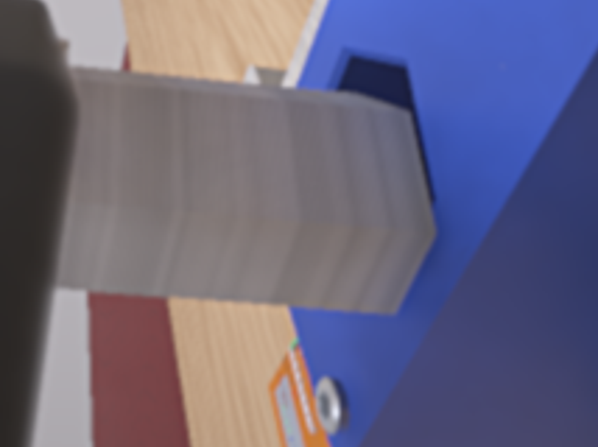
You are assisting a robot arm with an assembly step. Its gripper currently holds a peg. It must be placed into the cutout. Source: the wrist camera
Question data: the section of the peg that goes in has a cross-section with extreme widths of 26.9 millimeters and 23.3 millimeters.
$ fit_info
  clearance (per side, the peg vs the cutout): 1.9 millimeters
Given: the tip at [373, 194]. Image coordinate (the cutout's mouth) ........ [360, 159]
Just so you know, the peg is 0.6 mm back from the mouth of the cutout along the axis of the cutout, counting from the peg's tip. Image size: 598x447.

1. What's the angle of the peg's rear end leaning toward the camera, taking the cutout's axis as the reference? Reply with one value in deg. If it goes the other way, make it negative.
-1
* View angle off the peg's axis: 62 degrees
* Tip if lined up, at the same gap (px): [356, 159]
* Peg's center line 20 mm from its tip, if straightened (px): [220, 176]
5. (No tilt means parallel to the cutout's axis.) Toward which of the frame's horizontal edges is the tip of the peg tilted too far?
Toward the top edge
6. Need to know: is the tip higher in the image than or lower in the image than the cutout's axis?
Lower
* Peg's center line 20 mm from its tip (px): [219, 180]
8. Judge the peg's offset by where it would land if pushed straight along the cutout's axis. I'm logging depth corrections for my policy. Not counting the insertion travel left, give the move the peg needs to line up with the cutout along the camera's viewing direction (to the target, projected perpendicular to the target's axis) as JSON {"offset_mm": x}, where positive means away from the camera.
{"offset_mm": 4}
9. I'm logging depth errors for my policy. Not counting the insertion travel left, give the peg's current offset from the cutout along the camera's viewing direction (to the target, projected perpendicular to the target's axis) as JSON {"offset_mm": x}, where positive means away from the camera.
{"offset_mm": -4}
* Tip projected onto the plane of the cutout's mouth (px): [377, 195]
